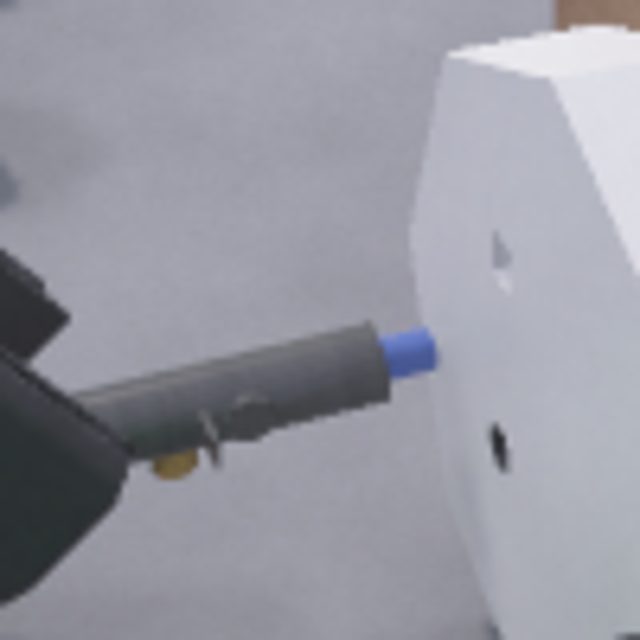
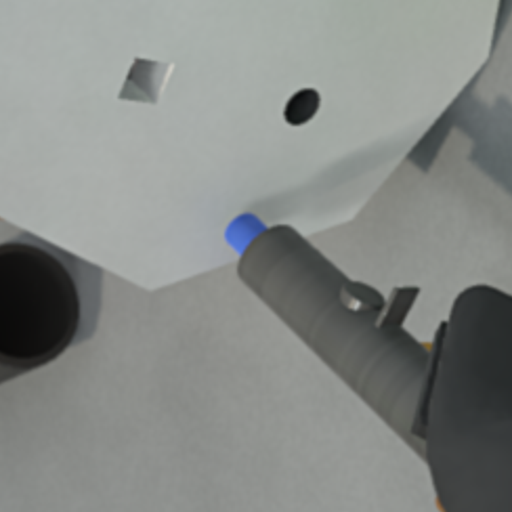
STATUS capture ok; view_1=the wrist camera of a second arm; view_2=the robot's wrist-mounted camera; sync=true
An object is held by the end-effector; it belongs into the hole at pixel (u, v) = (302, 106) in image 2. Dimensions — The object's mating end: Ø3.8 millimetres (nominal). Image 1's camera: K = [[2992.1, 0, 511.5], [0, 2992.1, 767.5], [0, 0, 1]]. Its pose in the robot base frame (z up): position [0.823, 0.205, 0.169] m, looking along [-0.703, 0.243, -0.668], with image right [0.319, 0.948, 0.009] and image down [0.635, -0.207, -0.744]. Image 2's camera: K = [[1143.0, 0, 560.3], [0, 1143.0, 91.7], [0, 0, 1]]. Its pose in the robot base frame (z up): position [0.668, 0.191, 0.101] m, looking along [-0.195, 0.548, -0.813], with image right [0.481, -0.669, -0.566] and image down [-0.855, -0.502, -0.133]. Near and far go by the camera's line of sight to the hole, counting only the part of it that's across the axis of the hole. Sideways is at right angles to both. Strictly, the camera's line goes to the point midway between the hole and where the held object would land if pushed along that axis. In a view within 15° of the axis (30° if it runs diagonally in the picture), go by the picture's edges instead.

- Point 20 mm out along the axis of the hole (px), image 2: (429, 210)
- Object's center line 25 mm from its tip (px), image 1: (148, 417)
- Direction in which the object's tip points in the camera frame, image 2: [-0.71, -0.48, 0.52]
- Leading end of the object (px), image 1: (431, 348)

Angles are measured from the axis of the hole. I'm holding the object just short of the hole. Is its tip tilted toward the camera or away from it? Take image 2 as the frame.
Toward the camera.
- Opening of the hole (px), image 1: (499, 448)
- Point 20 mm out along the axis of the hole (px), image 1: (268, 500)
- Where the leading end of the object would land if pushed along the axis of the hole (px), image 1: (442, 346)
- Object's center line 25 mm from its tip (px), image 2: (401, 380)
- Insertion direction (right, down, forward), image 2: [-0.69, -0.46, 0.56]
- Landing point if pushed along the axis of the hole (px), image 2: (235, 223)
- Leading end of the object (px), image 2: (240, 228)
